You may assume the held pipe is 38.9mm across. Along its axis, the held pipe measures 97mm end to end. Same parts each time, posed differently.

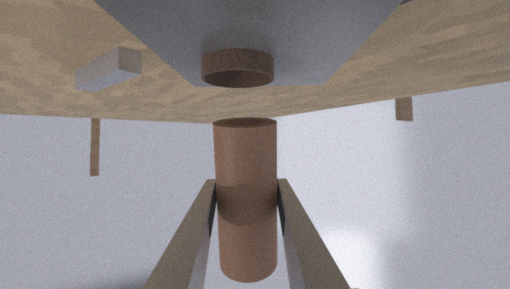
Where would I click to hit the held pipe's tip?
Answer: (245, 121)
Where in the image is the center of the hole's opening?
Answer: (238, 80)
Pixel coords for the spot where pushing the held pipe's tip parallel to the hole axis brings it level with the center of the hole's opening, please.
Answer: (244, 82)

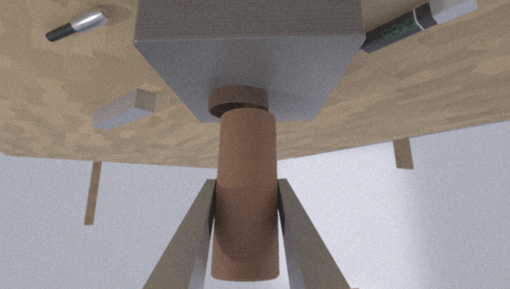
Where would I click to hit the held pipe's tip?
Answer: (248, 120)
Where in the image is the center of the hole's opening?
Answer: (238, 112)
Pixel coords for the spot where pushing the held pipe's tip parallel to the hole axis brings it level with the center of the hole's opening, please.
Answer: (248, 112)

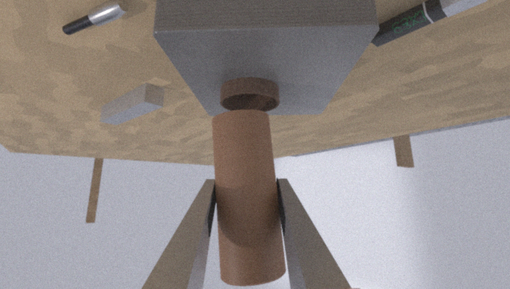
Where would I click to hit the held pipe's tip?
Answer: (240, 118)
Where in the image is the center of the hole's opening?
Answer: (249, 104)
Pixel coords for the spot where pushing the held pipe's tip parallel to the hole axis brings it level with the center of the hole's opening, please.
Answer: (240, 100)

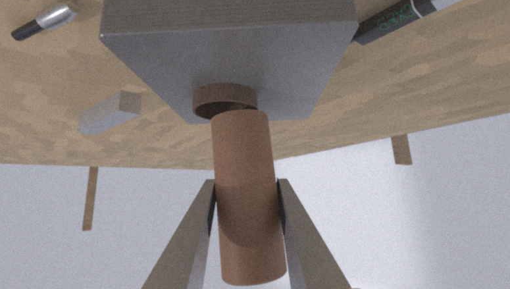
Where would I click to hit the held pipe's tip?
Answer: (239, 119)
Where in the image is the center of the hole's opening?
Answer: (225, 112)
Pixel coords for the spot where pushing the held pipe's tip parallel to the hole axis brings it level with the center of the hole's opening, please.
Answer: (239, 114)

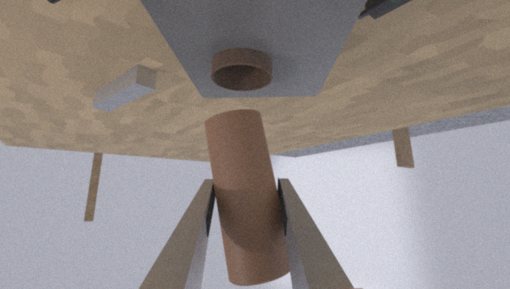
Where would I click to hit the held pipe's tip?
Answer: (232, 119)
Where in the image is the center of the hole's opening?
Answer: (241, 79)
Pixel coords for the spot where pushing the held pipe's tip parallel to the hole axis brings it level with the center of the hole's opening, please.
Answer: (233, 81)

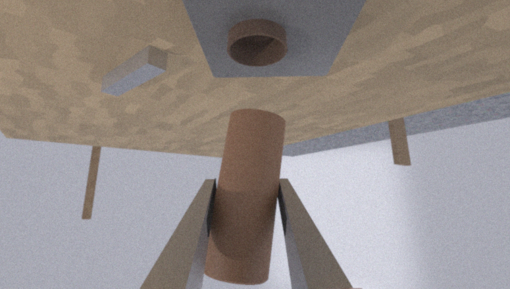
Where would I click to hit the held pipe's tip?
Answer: (257, 120)
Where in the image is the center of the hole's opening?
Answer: (257, 52)
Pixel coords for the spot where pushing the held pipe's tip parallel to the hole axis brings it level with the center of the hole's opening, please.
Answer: (257, 57)

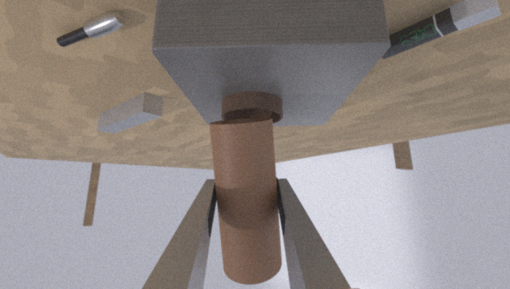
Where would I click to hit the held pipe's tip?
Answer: (240, 120)
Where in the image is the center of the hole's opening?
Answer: (252, 118)
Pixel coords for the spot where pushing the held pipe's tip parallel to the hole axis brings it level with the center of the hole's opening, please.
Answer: (241, 109)

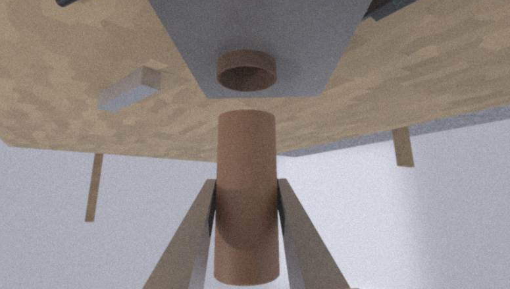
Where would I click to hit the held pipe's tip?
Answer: (246, 118)
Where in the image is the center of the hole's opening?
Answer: (246, 80)
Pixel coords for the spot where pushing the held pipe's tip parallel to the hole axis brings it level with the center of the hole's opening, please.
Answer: (246, 80)
